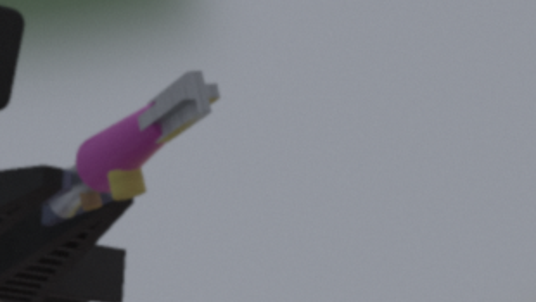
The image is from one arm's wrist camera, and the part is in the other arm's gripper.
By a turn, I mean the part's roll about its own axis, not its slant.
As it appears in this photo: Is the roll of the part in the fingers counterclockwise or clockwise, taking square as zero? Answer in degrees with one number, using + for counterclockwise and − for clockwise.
15.9
